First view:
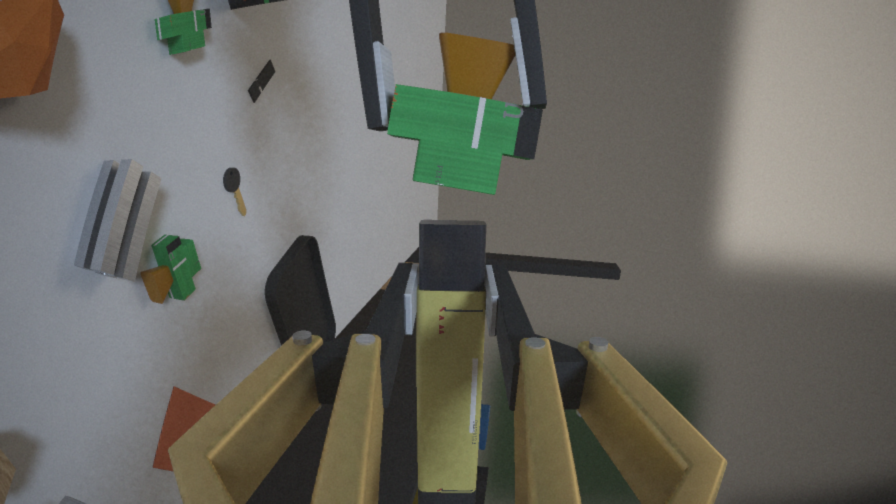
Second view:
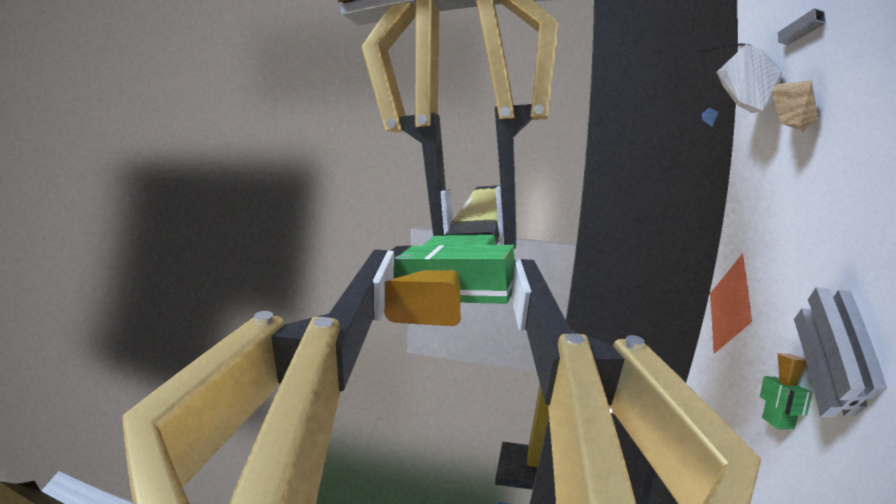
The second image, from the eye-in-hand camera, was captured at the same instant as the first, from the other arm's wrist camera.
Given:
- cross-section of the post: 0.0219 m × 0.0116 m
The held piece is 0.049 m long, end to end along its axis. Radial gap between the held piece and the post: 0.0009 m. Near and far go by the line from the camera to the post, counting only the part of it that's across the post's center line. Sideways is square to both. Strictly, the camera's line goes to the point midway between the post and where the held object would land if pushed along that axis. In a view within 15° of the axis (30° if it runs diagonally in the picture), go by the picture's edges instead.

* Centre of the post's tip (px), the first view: [452, 222]
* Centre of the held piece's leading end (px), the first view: [453, 186]
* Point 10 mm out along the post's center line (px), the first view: [453, 192]
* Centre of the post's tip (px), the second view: [468, 245]
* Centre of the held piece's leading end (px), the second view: [464, 254]
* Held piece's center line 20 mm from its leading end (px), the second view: [449, 271]
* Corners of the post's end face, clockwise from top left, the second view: [442, 234], [493, 231], [495, 257], [445, 259]
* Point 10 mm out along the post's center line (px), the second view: [465, 253]
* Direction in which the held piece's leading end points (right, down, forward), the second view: [0.32, -0.31, 0.89]
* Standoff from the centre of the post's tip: 11.8 mm
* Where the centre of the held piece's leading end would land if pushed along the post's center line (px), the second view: [468, 245]
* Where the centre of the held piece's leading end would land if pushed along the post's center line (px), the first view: [452, 222]

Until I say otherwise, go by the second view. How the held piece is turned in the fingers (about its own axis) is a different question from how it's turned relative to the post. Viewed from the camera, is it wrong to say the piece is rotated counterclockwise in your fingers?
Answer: No

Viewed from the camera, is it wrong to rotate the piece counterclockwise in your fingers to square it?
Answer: Yes

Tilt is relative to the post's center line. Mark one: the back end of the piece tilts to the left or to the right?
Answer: left

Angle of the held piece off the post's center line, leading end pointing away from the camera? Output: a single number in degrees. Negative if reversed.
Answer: -4
